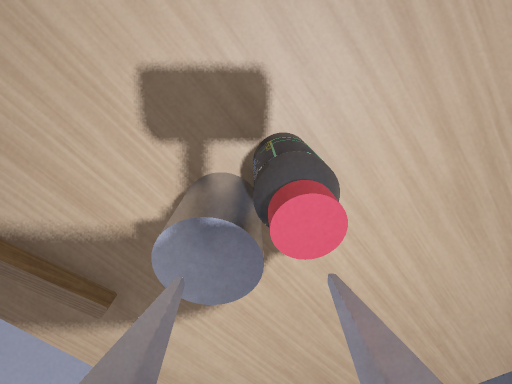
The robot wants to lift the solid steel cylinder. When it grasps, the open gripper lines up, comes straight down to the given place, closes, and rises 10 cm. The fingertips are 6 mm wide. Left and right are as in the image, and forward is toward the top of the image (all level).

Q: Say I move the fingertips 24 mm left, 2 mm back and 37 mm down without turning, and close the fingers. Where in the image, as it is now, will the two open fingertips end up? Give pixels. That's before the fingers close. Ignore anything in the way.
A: (162, 237) and (270, 235)

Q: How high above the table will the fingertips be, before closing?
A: 36 mm

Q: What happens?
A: It's held firmly, and lifts cleanly.

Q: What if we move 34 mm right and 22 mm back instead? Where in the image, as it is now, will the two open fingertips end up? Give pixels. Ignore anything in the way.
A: (258, 313) and (389, 310)

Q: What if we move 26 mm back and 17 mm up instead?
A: (181, 354) and (332, 350)

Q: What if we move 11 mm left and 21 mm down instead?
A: (174, 251) and (296, 248)

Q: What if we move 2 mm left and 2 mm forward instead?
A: (178, 276) and (323, 273)

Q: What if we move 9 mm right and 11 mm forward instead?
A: (202, 261) and (351, 258)

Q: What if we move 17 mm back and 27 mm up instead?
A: (170, 370) and (343, 366)
